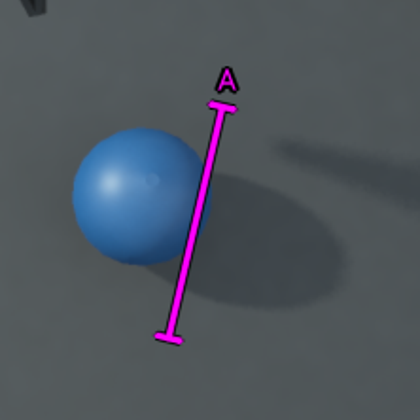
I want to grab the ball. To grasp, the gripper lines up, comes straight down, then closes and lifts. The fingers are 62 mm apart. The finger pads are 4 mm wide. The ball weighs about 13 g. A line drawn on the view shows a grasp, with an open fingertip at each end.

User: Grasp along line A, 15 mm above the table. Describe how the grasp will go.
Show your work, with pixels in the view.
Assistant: Open fingertips: [168, 338] and [222, 106]
Way in: clear.
The fingers overlap it by 13 mm from their tips.
They only catch its edge, so the first finger pushes it aside.
Answer: A finger catches its edge, and pushes it aside.
